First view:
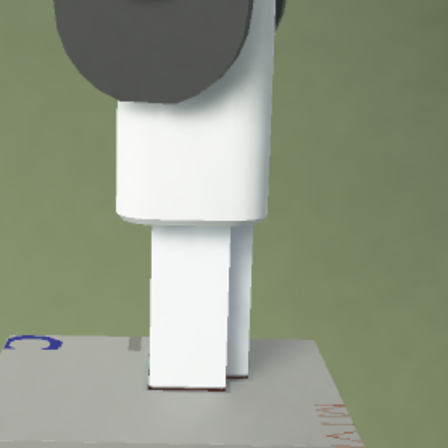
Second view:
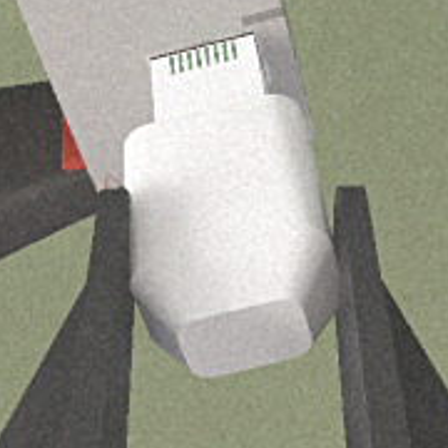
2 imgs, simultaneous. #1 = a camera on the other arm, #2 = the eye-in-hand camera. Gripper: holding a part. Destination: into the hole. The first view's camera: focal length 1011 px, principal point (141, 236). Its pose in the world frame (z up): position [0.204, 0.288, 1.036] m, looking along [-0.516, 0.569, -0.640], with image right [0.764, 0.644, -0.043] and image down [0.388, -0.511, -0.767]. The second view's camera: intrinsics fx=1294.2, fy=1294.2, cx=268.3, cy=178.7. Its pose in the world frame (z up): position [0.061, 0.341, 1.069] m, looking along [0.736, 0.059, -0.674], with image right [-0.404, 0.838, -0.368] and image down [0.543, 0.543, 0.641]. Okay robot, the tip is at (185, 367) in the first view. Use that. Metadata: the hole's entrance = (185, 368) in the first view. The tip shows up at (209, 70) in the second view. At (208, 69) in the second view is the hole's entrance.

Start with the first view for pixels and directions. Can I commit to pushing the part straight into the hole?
Yes. It's lined up and straight, so guide it straight in.
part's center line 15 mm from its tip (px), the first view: (189, 207)
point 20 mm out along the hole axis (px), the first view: (189, 153)
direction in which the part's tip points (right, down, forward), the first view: [-0.01, 0.98, 0.20]
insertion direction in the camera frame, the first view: [-0.01, 0.98, 0.20]
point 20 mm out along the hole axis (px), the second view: (224, 182)
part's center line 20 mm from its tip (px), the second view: (224, 184)
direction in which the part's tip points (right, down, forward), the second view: [-0.11, -0.64, 0.76]
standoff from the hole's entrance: 0.2 mm
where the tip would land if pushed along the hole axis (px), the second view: (209, 69)
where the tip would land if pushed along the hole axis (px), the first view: (185, 368)
